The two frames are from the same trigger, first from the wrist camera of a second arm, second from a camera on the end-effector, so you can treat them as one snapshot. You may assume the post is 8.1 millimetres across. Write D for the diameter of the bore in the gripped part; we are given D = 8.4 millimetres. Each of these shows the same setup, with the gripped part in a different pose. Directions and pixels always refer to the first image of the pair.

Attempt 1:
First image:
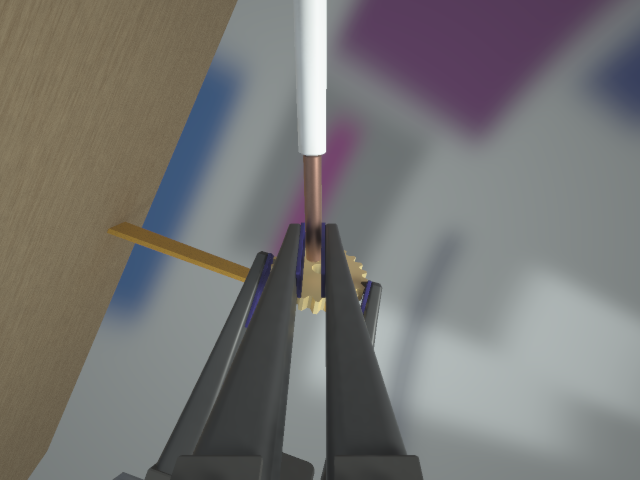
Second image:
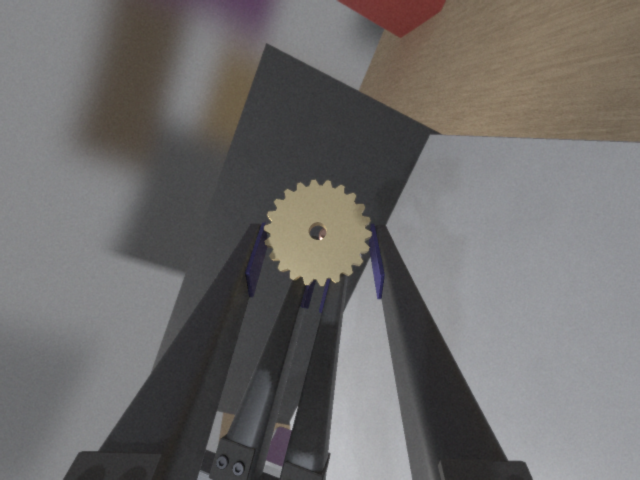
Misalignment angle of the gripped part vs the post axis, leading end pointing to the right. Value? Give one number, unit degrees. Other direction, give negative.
9

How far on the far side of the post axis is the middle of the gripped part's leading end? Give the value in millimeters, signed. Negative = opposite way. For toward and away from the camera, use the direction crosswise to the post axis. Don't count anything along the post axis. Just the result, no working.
-1.1

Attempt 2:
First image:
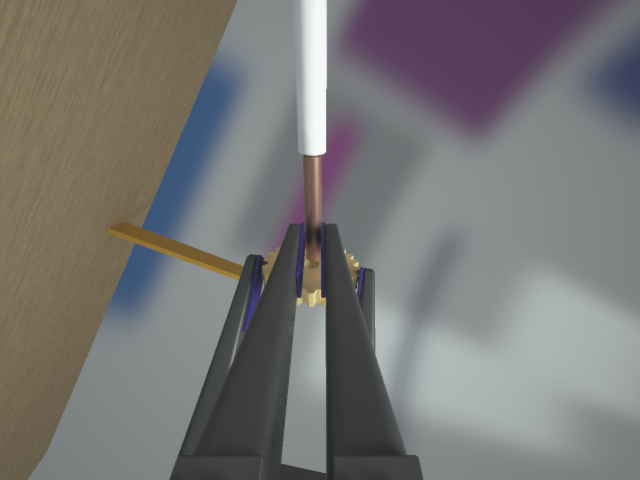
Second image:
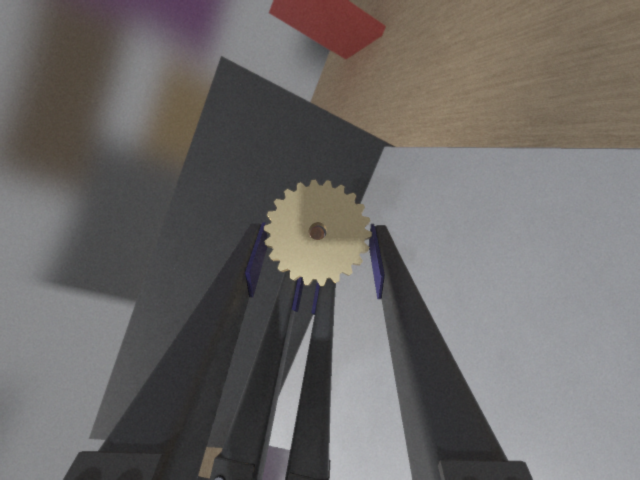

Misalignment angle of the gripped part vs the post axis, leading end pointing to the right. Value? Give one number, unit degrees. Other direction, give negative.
3

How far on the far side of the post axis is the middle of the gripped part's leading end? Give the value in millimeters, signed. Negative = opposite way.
-0.3

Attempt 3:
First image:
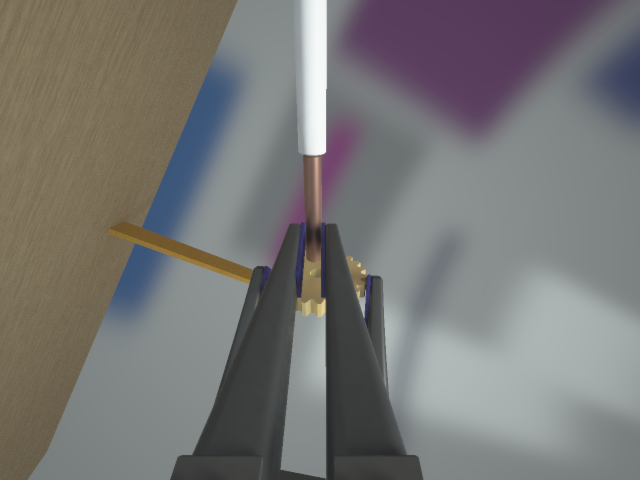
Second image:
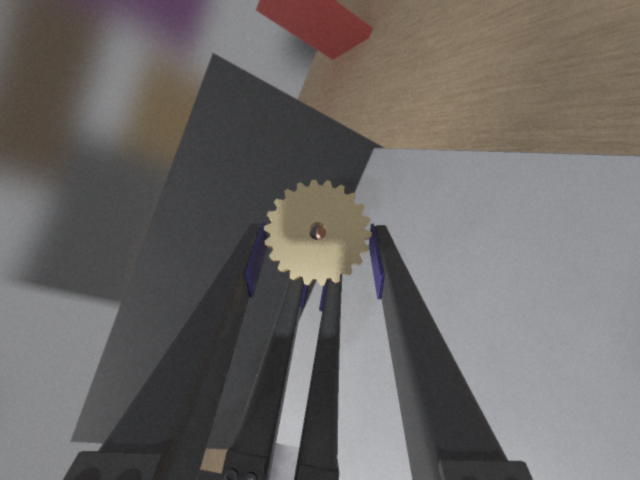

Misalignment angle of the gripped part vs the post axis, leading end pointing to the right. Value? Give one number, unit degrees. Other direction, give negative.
0

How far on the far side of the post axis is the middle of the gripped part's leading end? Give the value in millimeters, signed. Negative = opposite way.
-2.8

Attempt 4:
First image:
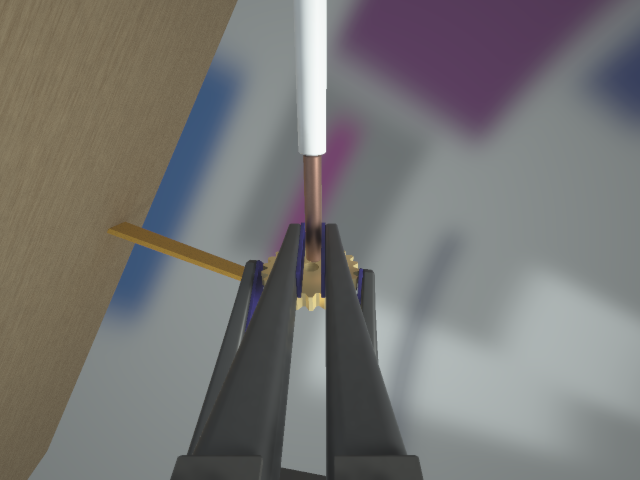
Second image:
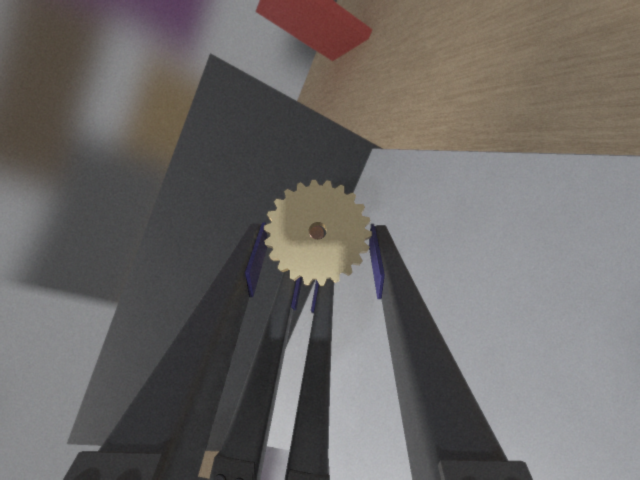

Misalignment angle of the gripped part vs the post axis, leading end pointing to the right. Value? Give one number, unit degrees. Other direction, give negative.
0

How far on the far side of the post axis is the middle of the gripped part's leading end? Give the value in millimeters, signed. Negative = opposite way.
-1.2
